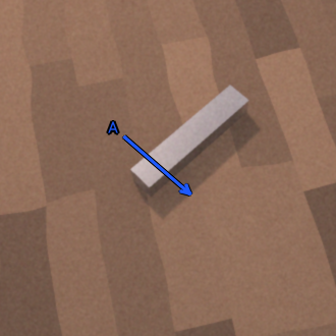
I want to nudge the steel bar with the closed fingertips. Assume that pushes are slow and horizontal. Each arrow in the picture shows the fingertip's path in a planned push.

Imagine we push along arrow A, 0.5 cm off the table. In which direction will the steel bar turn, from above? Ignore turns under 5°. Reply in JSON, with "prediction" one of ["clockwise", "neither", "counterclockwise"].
{"prediction": "counterclockwise"}
